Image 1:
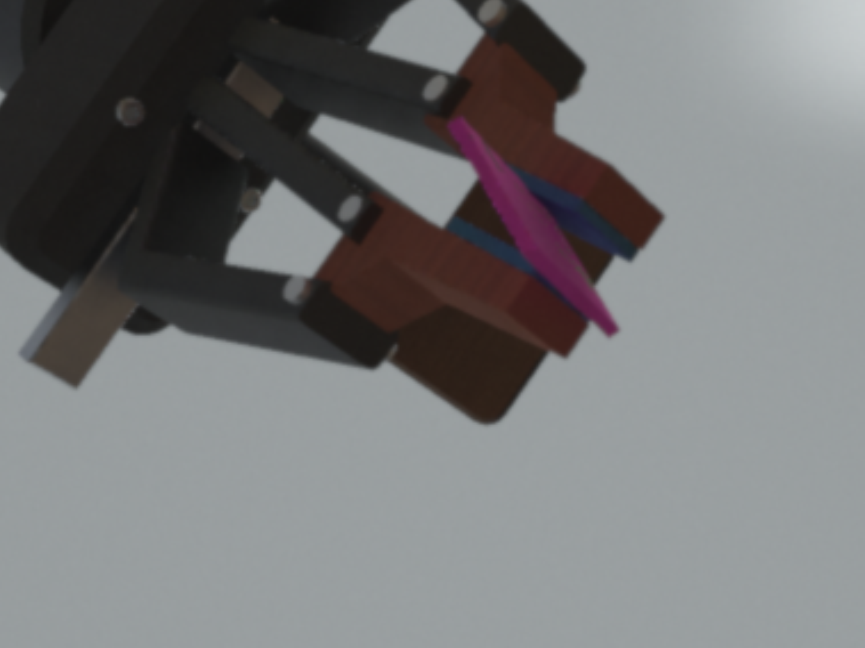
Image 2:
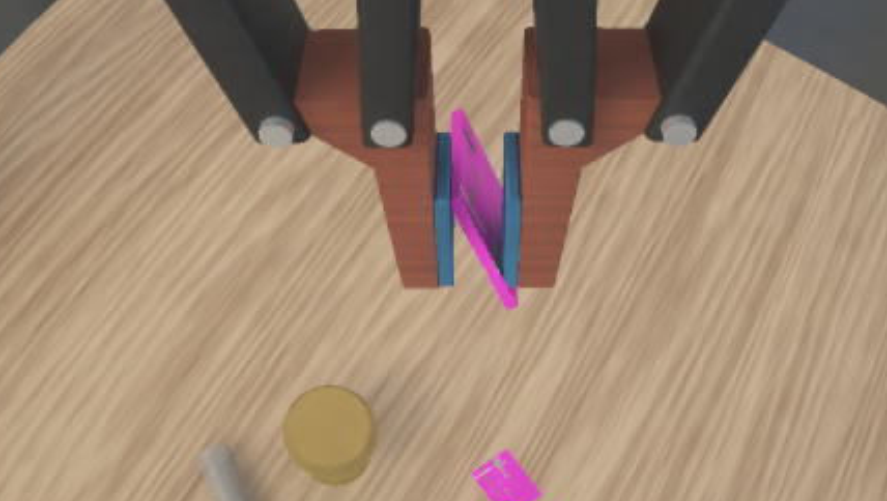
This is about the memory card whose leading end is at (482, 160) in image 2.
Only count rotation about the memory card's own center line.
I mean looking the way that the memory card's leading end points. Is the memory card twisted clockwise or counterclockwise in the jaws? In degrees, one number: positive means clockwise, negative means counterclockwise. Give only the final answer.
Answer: -24
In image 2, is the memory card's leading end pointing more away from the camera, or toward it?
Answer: away
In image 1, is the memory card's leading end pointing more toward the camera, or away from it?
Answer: toward
